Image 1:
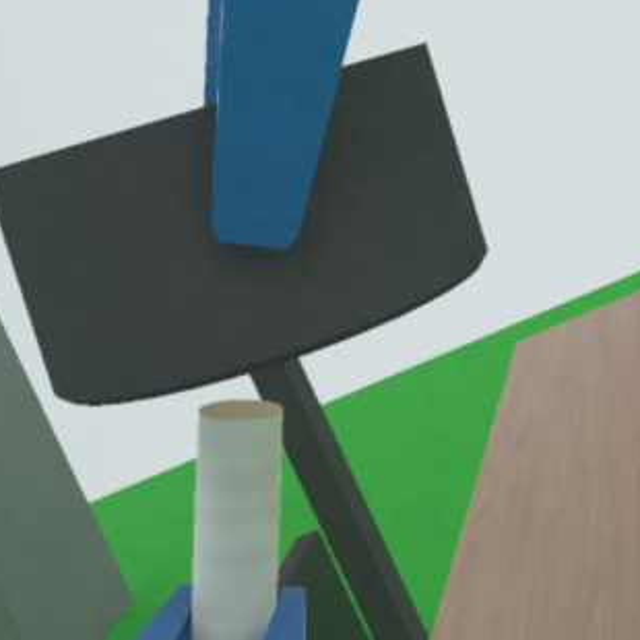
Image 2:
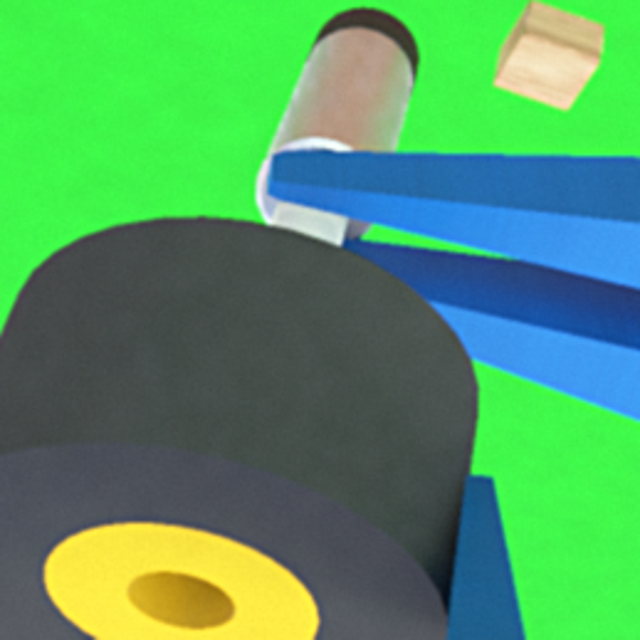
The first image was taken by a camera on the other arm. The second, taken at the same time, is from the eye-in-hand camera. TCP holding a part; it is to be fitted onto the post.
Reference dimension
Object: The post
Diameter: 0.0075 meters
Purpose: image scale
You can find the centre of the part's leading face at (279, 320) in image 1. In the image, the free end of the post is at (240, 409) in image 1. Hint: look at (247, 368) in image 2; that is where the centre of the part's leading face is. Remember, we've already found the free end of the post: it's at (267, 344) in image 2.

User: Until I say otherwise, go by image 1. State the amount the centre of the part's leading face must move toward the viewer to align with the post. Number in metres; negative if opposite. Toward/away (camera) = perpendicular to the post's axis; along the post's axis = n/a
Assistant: 0.0003

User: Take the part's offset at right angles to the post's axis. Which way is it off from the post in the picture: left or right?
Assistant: Right

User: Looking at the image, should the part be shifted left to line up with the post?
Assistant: Yes

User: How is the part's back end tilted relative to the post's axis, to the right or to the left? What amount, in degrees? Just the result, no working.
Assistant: Left, 19°

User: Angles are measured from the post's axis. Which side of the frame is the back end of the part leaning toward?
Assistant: Left
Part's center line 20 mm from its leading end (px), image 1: (215, 111)
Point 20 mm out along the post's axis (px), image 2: (215, 496)
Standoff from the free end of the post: 0.0081 m
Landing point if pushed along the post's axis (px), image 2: (266, 314)
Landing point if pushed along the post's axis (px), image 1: (276, 408)
